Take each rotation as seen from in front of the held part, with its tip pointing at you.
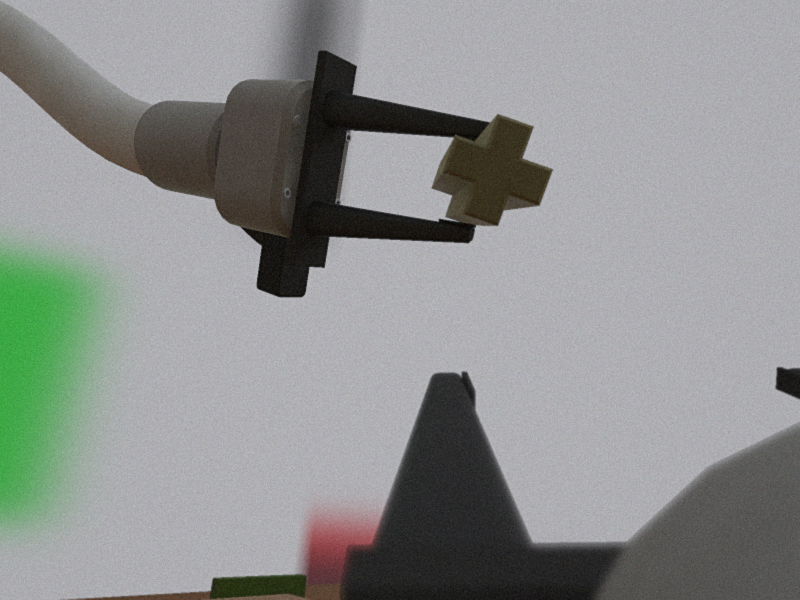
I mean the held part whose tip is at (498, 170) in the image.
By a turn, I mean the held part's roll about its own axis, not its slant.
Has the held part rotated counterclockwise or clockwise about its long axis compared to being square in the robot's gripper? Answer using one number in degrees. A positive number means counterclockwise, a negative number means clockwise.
-9

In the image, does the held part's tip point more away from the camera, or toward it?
toward

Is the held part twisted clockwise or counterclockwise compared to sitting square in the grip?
clockwise
